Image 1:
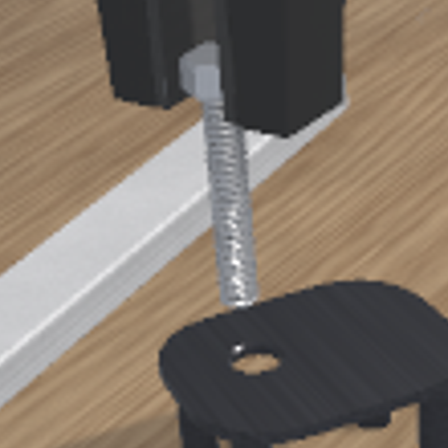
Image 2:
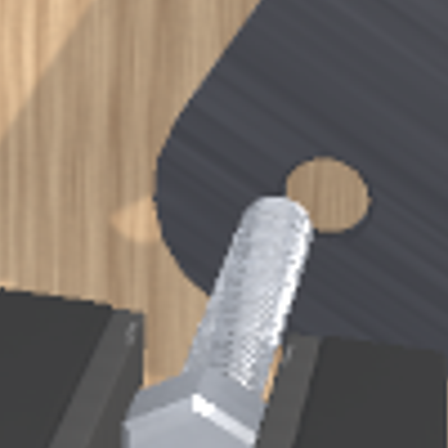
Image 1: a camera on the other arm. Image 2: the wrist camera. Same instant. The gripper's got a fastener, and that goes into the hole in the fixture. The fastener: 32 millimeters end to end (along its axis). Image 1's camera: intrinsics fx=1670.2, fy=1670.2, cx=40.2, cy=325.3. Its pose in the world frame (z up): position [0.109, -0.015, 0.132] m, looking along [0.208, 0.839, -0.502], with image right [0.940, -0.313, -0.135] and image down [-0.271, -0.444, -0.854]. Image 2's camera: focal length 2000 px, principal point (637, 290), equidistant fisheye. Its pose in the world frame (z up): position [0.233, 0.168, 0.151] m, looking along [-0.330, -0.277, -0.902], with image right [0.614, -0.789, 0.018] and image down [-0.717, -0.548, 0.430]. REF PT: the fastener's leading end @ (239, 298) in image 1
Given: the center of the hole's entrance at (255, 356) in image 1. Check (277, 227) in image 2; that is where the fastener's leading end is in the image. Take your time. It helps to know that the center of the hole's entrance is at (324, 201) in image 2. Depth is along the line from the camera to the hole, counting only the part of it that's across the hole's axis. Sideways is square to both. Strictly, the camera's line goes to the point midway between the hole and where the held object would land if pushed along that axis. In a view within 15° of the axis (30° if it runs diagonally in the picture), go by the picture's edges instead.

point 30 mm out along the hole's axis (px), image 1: (237, 138)
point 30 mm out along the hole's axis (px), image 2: (261, 403)
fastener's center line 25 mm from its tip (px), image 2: (214, 405)
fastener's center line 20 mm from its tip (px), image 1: (226, 152)
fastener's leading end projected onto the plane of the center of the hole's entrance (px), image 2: (292, 186)

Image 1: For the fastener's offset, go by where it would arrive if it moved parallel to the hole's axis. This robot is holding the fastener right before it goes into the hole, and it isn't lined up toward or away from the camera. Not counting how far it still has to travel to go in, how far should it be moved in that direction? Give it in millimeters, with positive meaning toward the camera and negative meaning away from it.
+2.2 mm
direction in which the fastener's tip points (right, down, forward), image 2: [-0.02, -0.43, 0.90]
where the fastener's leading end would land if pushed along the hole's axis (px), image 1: (243, 348)
